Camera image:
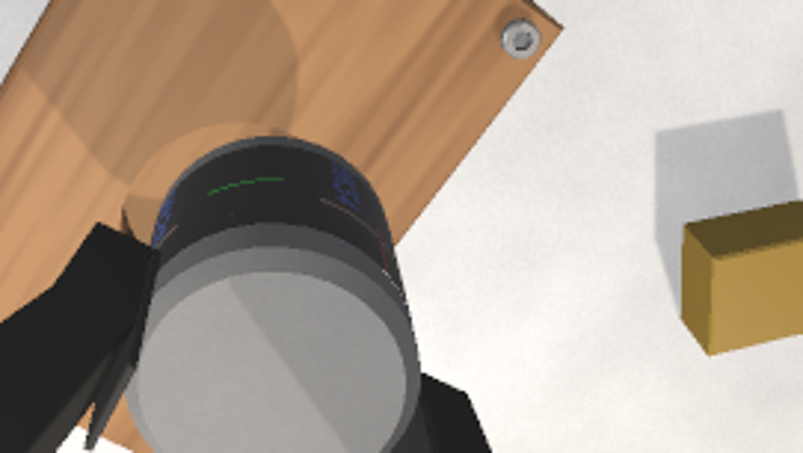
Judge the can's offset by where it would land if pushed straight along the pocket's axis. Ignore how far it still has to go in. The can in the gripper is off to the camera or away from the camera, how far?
To the camera, 3.6 mm.
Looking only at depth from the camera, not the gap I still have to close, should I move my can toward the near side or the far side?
Toward the far side.
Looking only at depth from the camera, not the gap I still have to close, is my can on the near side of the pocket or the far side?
It's on the near side.
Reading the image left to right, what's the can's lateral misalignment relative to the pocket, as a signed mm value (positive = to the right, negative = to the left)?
+5.1 mm
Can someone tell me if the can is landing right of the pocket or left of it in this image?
It's landing right of it.
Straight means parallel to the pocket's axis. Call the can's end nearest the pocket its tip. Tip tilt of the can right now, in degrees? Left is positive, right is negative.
-4°
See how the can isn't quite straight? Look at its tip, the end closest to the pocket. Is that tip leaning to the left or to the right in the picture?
Right
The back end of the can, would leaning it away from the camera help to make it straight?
Yes
